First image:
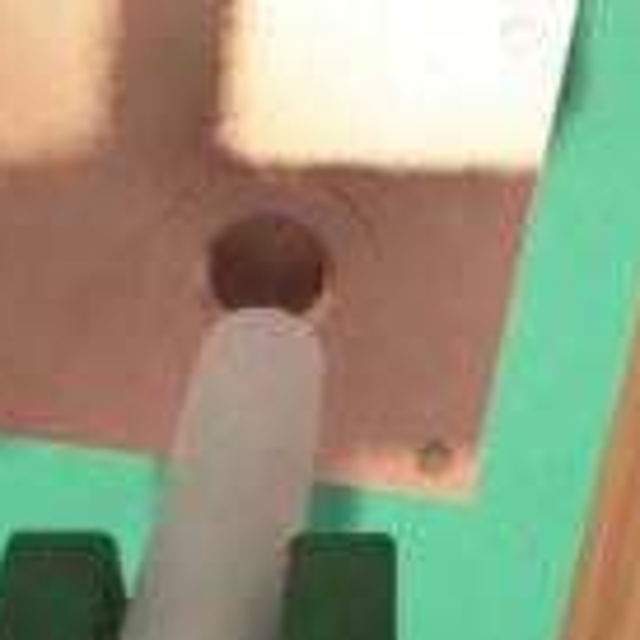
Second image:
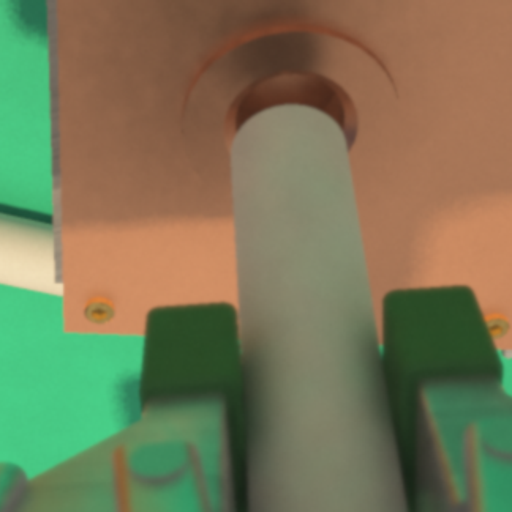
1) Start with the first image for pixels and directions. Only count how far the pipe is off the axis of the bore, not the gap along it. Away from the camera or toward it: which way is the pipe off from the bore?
away
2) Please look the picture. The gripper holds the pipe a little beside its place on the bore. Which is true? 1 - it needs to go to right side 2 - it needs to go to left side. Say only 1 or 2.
2
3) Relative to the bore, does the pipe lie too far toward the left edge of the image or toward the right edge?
It lies too far toward the right edge.
